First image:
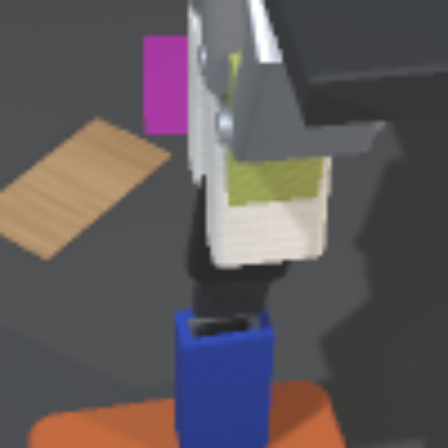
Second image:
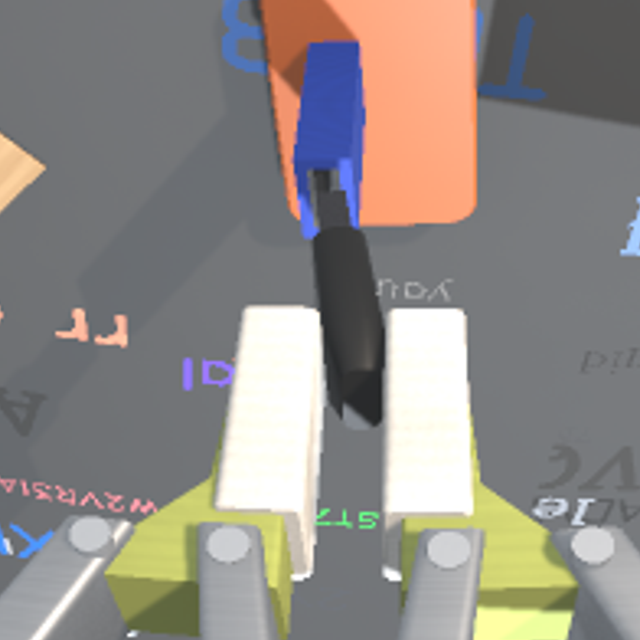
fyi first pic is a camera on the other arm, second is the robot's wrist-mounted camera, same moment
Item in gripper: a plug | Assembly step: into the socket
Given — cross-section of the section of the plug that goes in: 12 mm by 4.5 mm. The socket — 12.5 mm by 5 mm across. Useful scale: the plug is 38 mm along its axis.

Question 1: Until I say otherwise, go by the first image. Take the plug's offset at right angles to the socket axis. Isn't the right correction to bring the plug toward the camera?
No
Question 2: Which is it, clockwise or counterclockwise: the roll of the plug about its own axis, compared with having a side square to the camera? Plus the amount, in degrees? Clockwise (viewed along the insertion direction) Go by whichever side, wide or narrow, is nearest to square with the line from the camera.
Counterclockwise, 20°
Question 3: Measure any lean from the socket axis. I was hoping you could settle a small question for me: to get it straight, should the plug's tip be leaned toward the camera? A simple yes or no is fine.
Yes
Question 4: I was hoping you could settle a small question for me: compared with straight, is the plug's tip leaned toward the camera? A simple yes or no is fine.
No
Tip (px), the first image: [226, 307]
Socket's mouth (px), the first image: [223, 323]
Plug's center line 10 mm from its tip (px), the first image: [234, 272]
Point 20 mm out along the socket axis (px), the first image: [226, 241]
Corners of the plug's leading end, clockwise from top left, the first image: [191, 298], [258, 295], [262, 316], [194, 319]
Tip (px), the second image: [332, 221]
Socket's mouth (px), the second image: [326, 199]
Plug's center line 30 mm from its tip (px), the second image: [354, 357]
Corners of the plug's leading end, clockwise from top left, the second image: [315, 191], [345, 188], [348, 250], [320, 253]
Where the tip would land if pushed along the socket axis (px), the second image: [334, 198]
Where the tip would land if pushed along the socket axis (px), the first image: [226, 328]
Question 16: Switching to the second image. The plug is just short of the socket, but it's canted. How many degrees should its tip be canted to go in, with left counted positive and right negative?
-8°
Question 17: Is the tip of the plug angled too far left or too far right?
Too far left
